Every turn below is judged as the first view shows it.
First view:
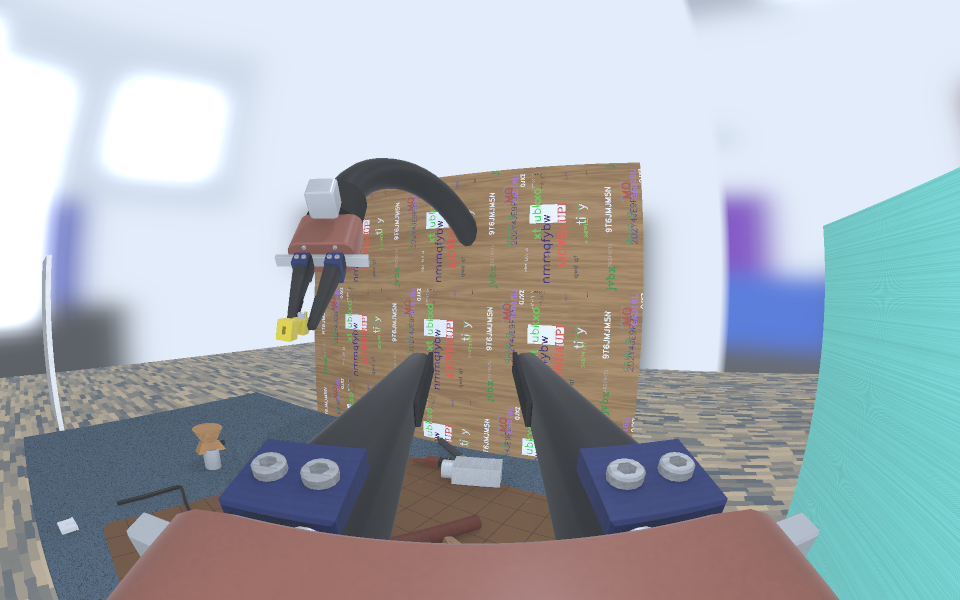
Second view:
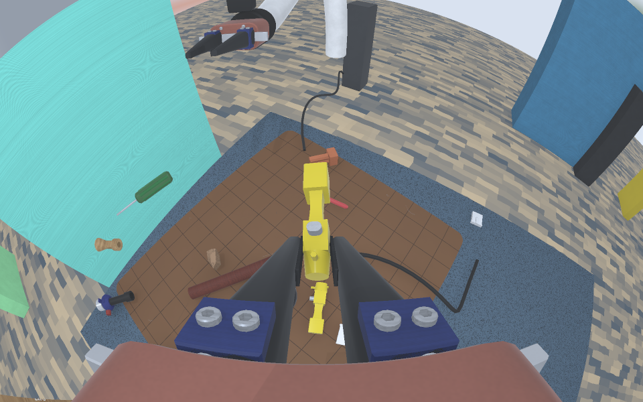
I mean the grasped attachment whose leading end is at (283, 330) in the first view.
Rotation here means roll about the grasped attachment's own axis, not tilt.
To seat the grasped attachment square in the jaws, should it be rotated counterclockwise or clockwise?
Counterclockwise
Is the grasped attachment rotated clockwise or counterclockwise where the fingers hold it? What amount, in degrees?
7° clockwise
